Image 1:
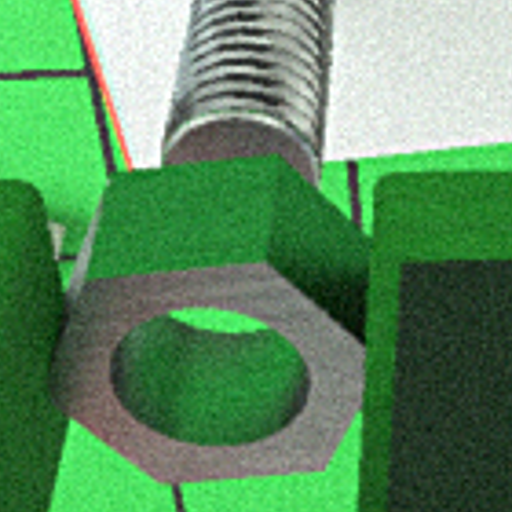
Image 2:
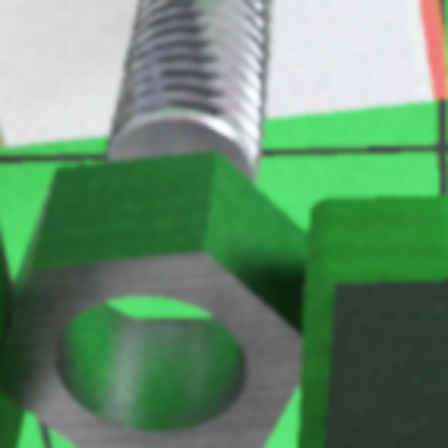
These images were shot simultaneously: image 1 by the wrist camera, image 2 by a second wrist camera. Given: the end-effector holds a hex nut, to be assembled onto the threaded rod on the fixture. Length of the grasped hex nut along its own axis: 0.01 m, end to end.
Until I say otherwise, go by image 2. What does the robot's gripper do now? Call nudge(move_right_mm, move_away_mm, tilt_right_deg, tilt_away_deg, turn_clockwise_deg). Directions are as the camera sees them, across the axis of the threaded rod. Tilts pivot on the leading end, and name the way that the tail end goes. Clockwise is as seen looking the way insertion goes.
nudge(0.0, 0.0, 0, 0, 0)
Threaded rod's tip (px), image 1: (239, 176)
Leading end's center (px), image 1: (226, 266)
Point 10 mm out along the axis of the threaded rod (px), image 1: (225, 274)
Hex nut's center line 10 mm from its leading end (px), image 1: (210, 377)
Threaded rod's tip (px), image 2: (180, 174)
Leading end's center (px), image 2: (167, 259)
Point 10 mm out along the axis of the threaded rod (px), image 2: (166, 267)
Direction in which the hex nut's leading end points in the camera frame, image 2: [0.03, -0.60, 0.80]
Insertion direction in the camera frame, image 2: [0.03, -0.60, 0.80]
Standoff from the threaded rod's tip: 9.2 mm
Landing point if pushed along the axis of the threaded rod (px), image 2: (180, 174)
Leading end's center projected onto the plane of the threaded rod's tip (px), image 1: (239, 176)
